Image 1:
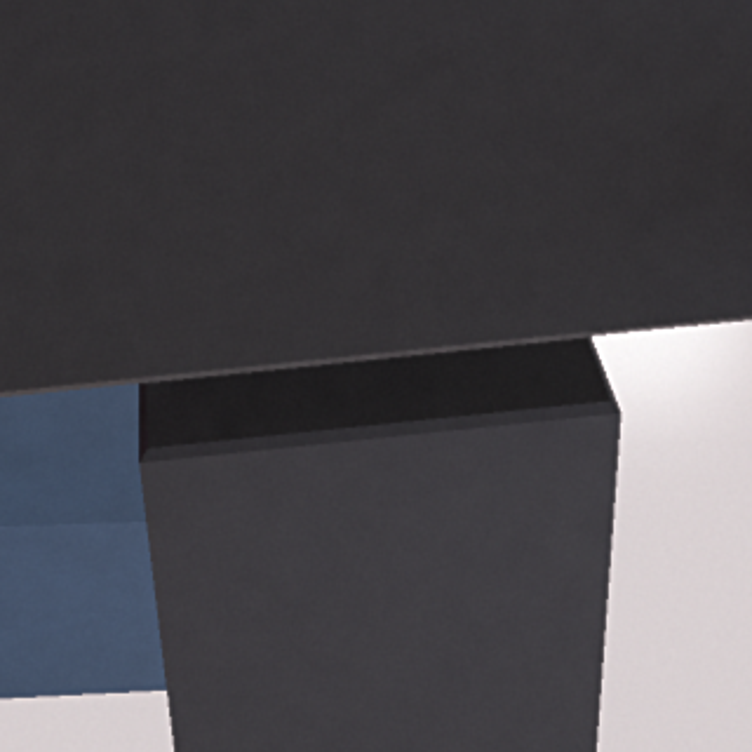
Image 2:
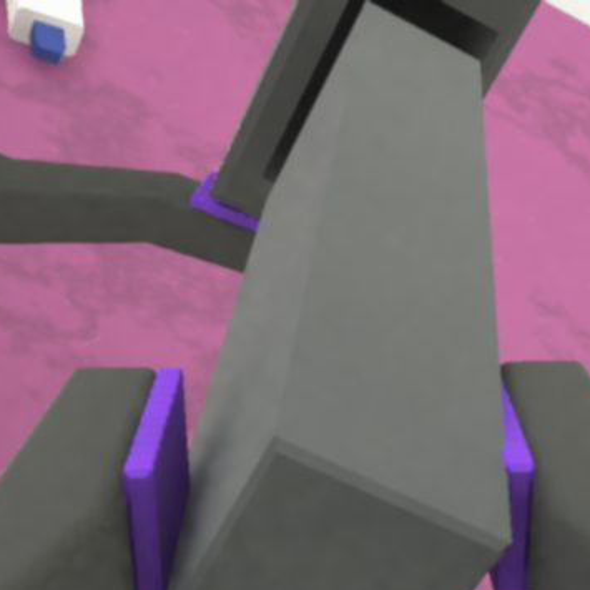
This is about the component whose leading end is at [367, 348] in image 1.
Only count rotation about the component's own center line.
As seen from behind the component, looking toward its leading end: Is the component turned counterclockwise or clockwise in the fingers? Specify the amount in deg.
clockwise, 27.1 deg
